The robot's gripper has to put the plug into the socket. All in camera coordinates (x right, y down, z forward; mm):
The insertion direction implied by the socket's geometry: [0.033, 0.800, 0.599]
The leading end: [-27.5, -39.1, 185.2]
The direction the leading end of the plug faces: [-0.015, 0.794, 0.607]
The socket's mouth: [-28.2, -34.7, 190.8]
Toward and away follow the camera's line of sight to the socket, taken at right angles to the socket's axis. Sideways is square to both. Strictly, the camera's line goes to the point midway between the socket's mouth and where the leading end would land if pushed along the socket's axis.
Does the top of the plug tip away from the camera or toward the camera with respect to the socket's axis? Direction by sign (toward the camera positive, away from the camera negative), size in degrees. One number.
1
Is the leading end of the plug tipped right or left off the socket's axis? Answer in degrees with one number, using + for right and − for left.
-3
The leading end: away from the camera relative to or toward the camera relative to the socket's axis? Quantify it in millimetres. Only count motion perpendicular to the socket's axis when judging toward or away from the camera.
toward, 2.0 mm
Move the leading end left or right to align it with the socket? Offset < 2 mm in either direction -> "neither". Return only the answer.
neither
